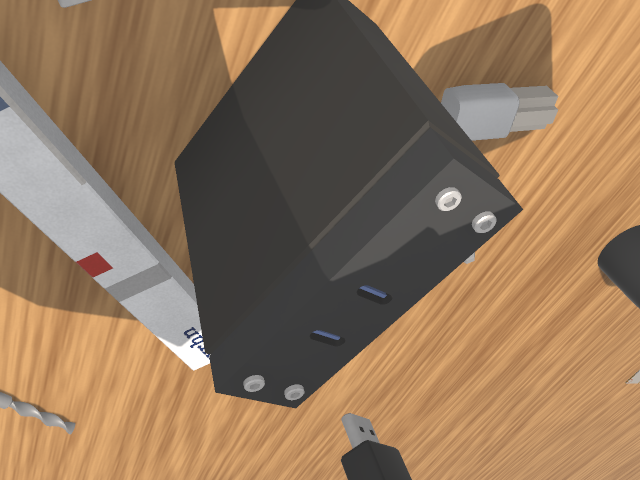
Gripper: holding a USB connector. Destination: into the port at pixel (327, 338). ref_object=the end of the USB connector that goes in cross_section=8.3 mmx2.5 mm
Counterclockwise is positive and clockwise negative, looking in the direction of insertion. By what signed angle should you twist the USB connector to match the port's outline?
+10°

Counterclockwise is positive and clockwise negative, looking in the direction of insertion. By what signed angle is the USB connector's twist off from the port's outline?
-10°

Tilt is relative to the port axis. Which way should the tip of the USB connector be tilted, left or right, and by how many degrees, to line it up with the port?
Right, 3 degrees

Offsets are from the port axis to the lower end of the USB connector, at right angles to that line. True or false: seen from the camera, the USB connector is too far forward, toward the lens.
False

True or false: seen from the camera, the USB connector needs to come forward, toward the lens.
True

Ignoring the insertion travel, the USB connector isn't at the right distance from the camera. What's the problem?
It's too far from the camera.
